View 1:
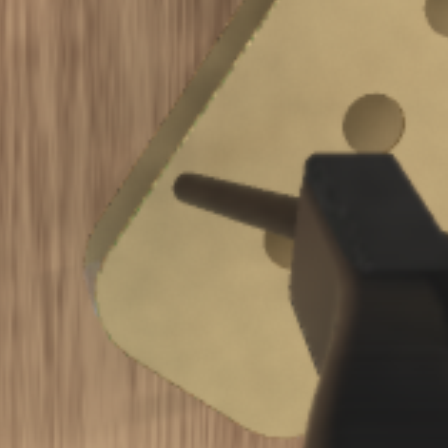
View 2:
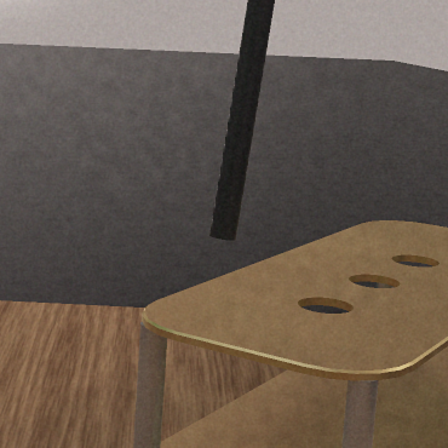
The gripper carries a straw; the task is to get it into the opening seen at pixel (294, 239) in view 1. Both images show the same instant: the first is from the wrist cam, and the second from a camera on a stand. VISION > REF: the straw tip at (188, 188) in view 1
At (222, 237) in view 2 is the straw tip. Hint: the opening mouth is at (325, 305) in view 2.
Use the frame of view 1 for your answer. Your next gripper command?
Swing the straw's back end 5° left and 4° down in the image, pivoting on its leading end. Shift the straw 20.1 mm right and 10.5 mm down in the image. Then push it straight in.
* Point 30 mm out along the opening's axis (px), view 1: (335, 274)
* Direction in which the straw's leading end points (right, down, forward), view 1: [-0.10, -0.13, 0.99]
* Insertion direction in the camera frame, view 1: [0.00, -0.21, 0.98]
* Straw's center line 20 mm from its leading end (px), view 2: (238, 138)
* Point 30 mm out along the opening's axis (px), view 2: (338, 151)
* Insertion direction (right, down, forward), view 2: [-0.07, 0.99, 0.16]
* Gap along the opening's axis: 9.7 mm
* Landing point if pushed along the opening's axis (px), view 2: (219, 284)
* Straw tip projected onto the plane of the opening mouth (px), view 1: (181, 180)
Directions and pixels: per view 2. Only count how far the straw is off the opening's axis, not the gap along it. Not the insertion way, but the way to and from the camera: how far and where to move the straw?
8.5 mm closer to the camera
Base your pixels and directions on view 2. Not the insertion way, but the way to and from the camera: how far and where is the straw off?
8.5 mm too far from the camera
